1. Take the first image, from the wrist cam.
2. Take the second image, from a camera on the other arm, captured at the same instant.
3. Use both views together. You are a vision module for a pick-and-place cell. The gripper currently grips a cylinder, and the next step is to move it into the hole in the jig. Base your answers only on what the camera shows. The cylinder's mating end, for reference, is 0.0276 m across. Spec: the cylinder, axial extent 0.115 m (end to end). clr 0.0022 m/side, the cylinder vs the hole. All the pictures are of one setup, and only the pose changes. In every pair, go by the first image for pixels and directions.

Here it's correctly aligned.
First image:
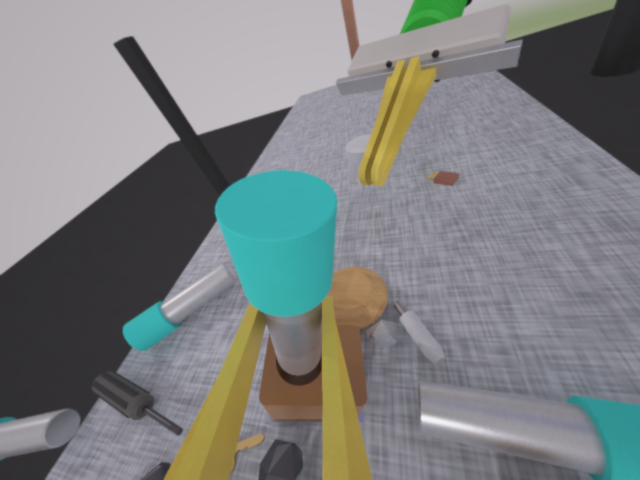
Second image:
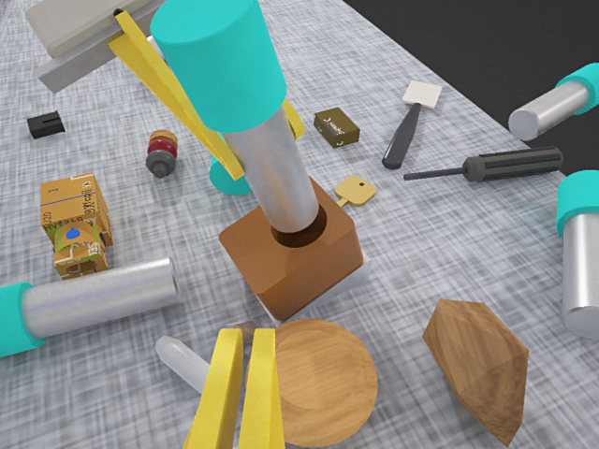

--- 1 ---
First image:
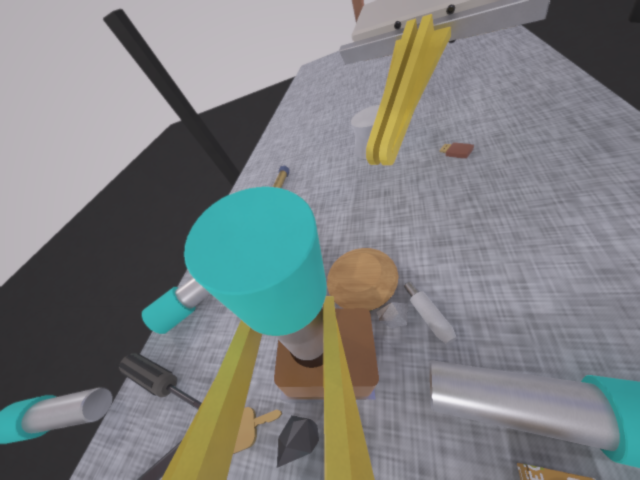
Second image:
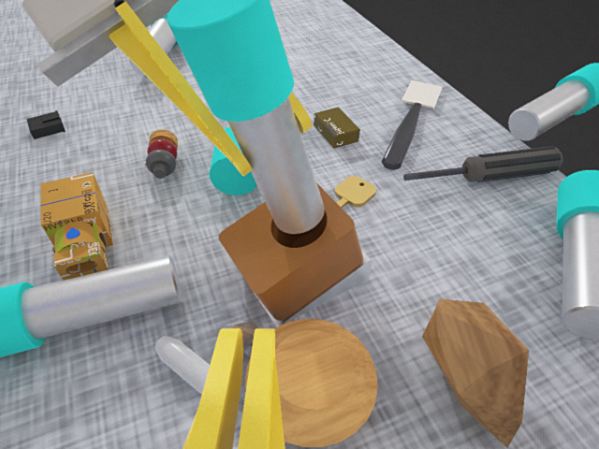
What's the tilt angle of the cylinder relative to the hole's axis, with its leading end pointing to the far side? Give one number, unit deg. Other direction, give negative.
4.5
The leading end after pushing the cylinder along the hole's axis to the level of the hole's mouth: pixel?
[309, 340]

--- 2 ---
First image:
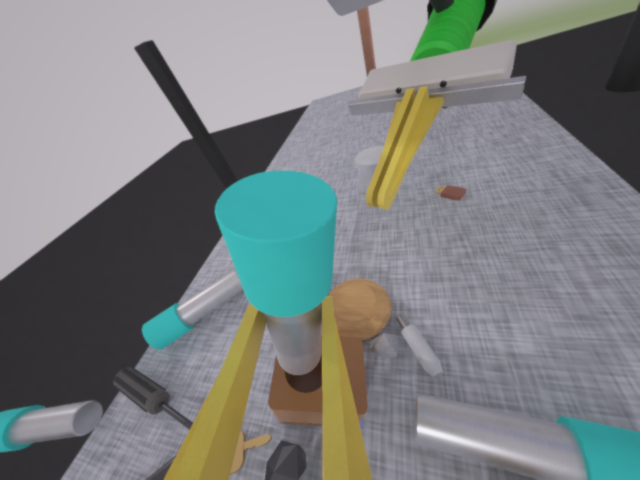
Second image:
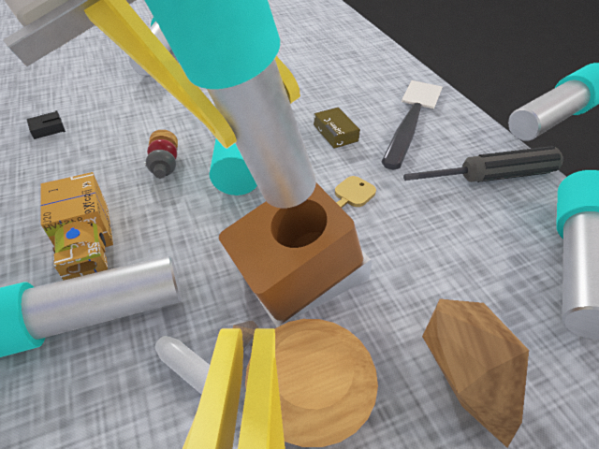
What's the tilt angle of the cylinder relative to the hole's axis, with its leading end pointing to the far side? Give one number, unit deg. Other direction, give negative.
0.0
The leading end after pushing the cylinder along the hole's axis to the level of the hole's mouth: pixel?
[301, 367]

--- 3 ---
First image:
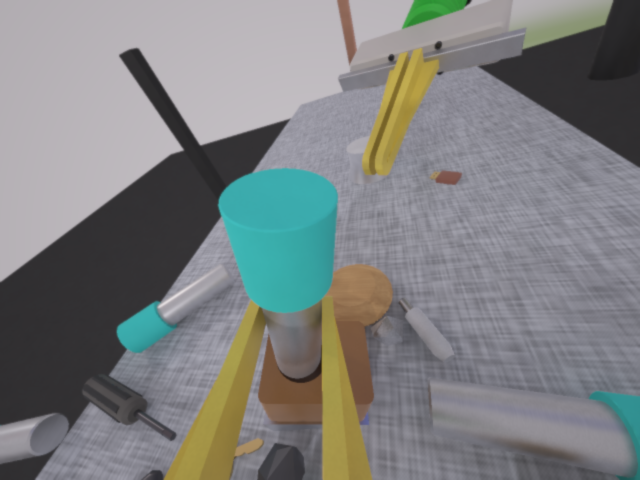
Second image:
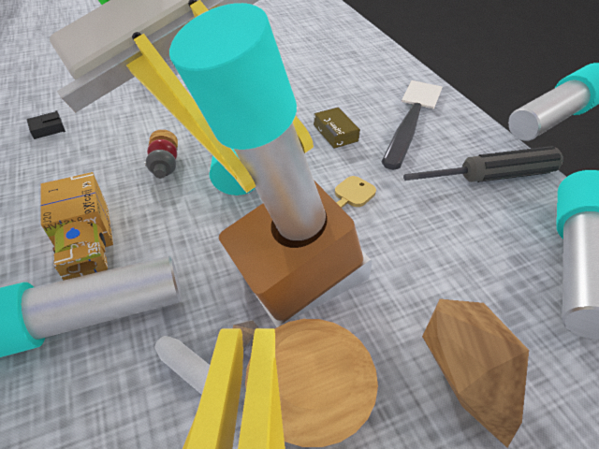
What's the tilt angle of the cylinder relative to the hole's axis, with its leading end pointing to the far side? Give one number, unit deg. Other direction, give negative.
0.2
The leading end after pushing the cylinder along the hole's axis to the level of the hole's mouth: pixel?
[298, 355]
